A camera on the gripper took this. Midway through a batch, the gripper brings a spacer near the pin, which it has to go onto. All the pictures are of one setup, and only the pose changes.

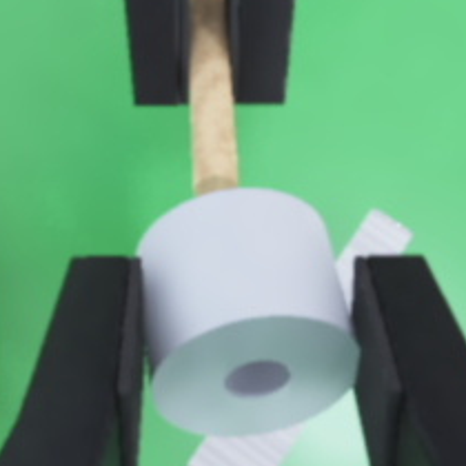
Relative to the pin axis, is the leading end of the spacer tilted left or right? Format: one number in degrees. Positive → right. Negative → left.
-6

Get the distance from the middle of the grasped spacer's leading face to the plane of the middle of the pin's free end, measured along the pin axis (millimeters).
11 mm

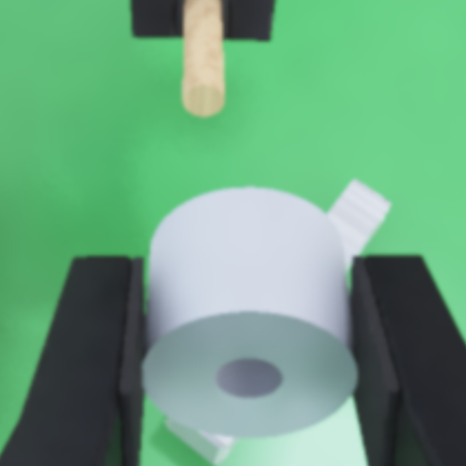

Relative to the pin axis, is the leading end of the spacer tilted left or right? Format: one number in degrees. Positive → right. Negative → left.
2

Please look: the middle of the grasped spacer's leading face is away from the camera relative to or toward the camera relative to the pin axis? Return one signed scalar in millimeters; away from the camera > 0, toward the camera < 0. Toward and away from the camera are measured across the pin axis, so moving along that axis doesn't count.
2

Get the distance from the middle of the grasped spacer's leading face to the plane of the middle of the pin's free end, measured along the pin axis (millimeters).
29 mm

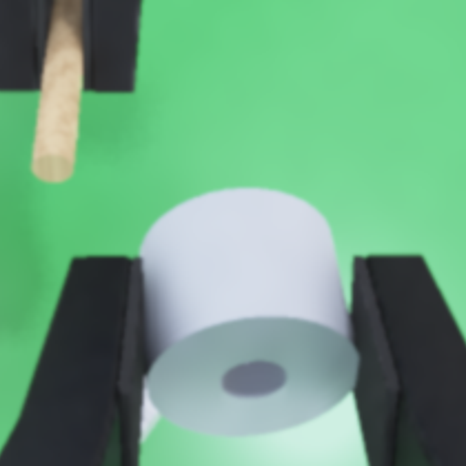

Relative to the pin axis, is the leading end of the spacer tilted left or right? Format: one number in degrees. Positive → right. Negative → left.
-3

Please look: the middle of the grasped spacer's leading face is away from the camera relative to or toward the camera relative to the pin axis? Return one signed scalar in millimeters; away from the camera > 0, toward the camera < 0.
-9

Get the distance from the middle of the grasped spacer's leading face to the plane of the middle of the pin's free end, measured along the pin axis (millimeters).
22 mm

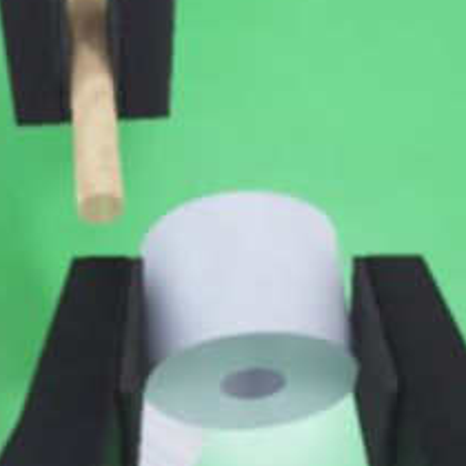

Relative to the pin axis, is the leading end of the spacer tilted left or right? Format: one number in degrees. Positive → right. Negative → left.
4

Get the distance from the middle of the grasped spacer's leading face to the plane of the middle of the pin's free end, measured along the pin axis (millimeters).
9 mm

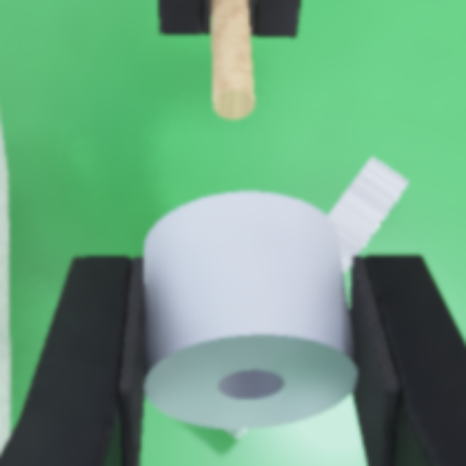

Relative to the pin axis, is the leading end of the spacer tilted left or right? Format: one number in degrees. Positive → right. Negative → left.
-1

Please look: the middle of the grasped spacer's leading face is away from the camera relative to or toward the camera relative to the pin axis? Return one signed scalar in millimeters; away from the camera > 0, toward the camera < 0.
-3

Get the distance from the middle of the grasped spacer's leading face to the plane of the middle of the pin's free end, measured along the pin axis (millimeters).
30 mm

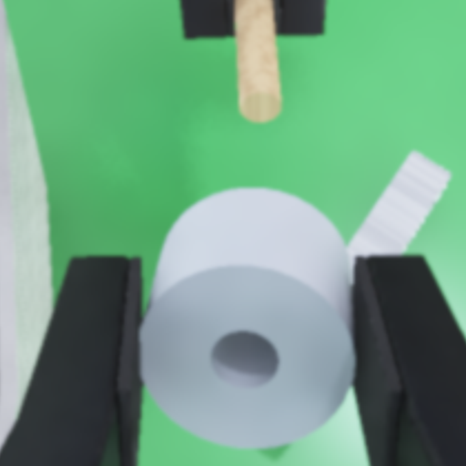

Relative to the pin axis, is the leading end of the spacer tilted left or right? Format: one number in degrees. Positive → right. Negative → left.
5

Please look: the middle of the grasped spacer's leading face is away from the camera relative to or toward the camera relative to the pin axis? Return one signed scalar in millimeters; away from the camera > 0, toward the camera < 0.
3

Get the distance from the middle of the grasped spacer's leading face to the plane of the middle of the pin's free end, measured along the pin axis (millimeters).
28 mm
